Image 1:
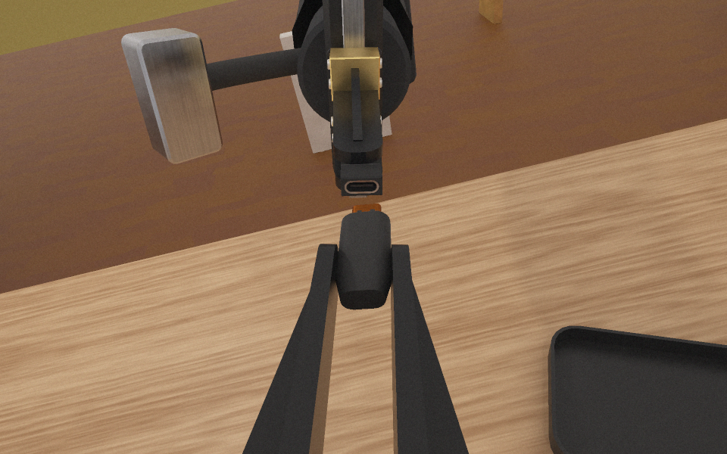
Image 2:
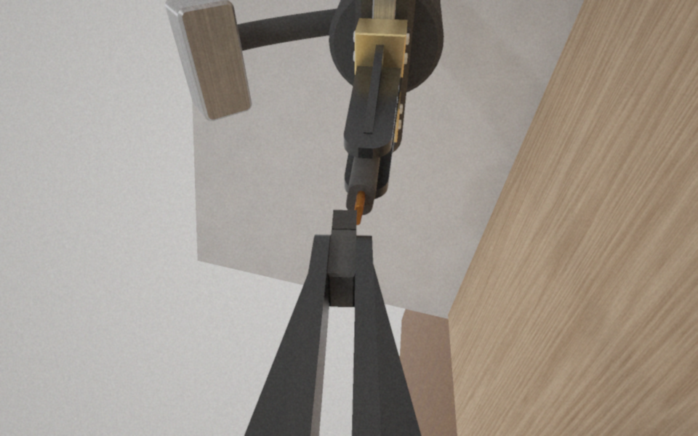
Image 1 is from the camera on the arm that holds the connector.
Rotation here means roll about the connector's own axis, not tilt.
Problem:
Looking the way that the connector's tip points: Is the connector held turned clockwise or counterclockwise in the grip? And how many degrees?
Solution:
counterclockwise, 6.9°
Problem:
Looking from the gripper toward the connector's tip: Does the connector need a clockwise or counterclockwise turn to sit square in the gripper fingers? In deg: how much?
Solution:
clockwise, 6.9°
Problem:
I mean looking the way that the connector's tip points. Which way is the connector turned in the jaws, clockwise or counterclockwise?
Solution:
counterclockwise
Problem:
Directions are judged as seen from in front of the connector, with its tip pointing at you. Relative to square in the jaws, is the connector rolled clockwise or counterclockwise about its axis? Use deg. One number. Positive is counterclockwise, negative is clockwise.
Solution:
-6.9
